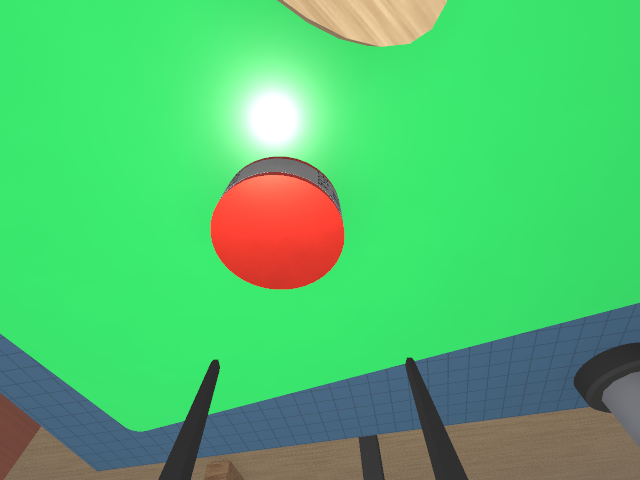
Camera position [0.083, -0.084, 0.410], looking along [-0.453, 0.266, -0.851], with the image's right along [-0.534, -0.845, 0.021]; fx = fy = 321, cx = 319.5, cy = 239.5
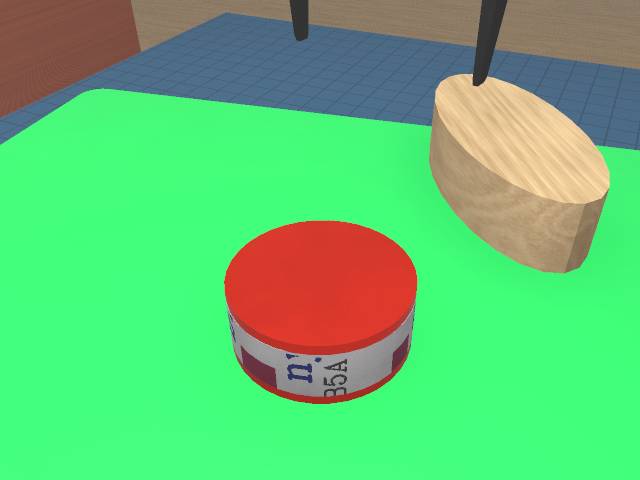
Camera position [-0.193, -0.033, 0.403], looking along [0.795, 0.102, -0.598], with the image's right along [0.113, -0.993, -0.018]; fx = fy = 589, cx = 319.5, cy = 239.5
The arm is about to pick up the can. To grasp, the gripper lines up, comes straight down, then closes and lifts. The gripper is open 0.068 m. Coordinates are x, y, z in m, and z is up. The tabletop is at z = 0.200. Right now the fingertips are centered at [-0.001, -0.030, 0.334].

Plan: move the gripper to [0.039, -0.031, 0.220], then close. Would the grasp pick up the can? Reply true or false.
false

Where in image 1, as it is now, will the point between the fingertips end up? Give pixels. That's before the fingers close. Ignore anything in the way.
[277, 168]

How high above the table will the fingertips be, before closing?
0.020 m
